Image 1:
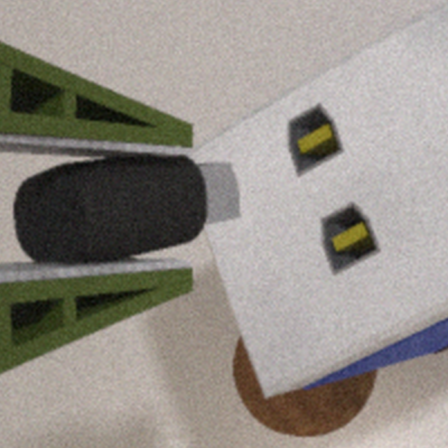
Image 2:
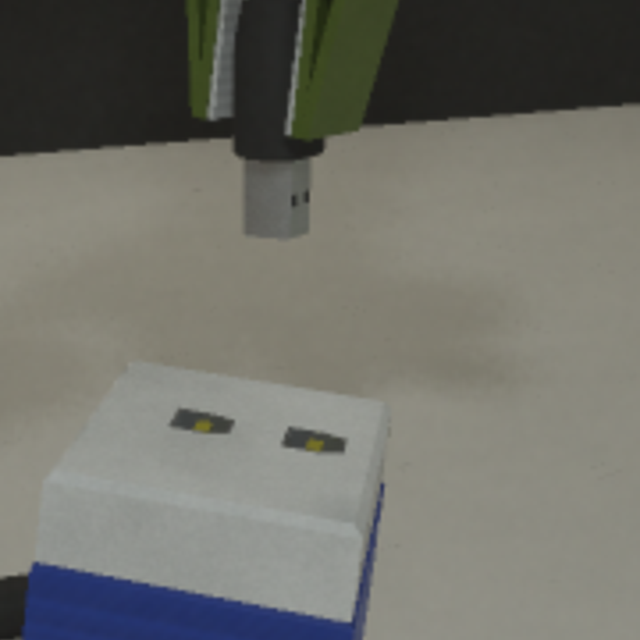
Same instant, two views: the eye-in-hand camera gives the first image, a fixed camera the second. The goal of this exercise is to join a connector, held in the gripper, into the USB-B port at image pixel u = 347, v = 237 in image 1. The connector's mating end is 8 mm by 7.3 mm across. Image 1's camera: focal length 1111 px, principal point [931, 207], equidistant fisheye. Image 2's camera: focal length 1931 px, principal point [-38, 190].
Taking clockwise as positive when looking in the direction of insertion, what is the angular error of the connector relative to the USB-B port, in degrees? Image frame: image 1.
23.8°
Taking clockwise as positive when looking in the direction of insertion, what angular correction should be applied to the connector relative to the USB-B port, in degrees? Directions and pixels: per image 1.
-23.8°
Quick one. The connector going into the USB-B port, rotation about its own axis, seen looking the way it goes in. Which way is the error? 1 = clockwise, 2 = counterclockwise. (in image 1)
1
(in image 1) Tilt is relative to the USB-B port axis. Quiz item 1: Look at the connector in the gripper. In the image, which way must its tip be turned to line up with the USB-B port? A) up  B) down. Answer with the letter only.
B
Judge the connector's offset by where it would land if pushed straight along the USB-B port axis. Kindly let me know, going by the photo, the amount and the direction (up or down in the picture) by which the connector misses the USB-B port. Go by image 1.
Up, 7 mm
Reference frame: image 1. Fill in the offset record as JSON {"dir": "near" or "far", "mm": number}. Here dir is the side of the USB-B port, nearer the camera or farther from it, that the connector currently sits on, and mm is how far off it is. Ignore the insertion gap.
{"dir": "far", "mm": 3}
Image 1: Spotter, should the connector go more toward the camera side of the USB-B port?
Yes
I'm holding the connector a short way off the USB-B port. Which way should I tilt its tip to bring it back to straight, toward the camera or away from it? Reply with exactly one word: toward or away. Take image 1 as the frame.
toward
